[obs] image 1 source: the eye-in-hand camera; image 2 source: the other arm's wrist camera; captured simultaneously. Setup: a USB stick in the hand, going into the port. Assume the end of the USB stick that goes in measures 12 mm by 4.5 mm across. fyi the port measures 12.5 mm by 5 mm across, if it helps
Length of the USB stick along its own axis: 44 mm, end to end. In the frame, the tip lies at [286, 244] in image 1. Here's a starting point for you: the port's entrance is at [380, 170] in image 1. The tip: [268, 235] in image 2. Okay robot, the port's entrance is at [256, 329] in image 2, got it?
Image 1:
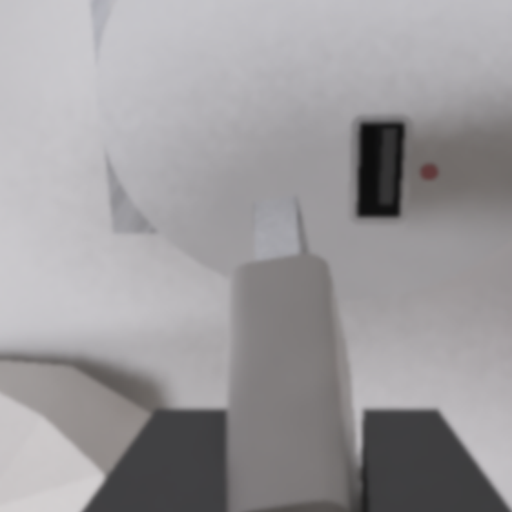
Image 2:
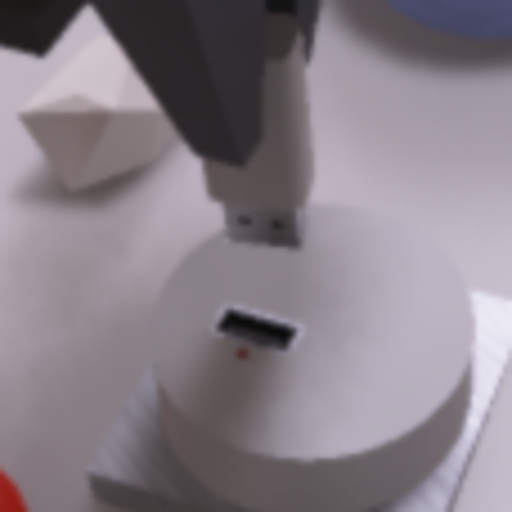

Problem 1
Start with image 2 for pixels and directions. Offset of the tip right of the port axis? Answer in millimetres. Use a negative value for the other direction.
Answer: 3.2

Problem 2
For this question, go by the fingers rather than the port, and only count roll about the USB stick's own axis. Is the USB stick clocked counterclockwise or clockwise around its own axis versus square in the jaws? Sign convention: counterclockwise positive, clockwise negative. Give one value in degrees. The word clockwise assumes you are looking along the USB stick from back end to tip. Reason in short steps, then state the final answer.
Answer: Across its tip, its midline runs from [231, 231] to [305, 239]
Square in the fingers, that would run from [233, 226] to [303, 245]
So it's rolled about 10° counterclockwise
Answer: 10

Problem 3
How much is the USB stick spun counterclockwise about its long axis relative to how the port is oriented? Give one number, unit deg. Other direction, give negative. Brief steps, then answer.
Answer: Across its tip, its midline runs from [231, 231] to [305, 239]
Matched to the port, that would run from [233, 226] to [303, 245]
So it's rolled about 10° counterclockwise
Answer: 10

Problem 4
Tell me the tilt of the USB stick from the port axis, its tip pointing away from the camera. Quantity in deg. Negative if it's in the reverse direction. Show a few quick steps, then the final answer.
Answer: If it were straight, the USB stick would be seen about 42° from end-on
It's seen about 41° from end-on
Its back end leans 42 - 41 = 1° towards the camera, so its tip points away from the camera
Answer: 1

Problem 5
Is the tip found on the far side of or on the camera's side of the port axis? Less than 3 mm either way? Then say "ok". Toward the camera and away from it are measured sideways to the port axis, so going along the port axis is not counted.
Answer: Far side

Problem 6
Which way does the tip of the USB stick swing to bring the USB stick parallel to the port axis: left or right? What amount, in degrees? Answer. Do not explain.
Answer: 1 degree left

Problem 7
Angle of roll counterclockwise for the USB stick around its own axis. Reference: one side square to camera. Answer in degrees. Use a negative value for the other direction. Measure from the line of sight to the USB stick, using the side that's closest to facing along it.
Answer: -19
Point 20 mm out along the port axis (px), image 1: [389, 283]
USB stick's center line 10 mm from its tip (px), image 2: [262, 193]
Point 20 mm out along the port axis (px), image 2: [247, 245]
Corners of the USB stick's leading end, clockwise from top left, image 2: [234, 220], [308, 229], [302, 250], [227, 242]
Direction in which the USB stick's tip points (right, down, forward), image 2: [0.00, 0.68, 0.73]
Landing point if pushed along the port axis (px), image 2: [272, 280]
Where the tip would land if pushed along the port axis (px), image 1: [286, 184]

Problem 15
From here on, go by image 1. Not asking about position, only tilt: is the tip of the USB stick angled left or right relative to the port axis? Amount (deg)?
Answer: 2 degrees left

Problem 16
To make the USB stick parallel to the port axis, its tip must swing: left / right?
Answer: Right

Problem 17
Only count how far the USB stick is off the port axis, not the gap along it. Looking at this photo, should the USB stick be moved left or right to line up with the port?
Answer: It should be moved right.

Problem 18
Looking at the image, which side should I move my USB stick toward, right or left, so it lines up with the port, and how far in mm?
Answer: Right, 10.2 mm
